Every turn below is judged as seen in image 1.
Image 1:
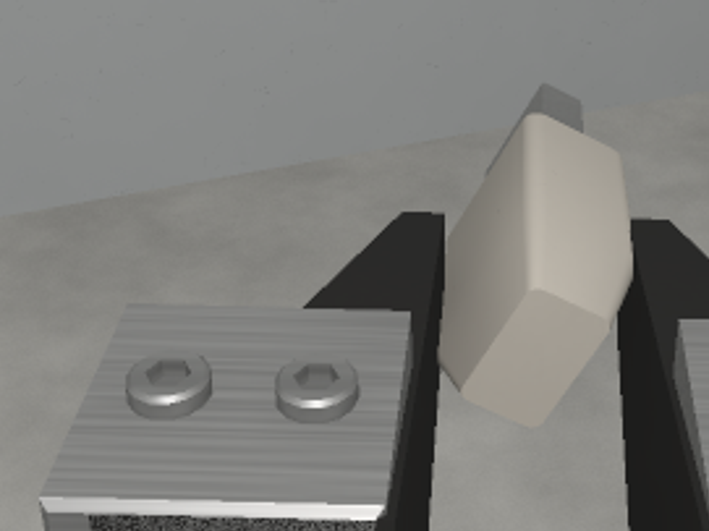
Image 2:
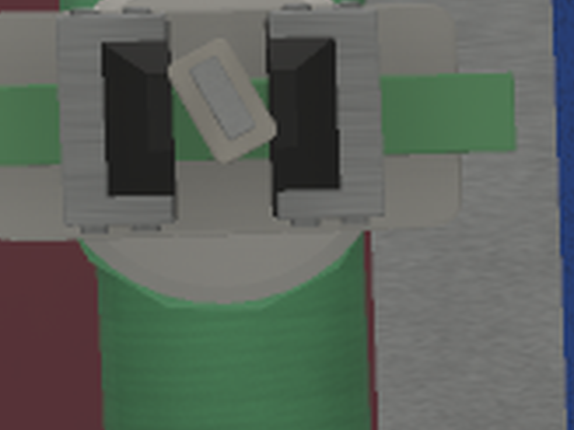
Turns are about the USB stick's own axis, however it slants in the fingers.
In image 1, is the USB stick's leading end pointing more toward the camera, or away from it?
away

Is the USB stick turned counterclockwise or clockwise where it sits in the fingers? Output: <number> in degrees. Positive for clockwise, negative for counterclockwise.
+27

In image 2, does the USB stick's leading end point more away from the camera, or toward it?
toward
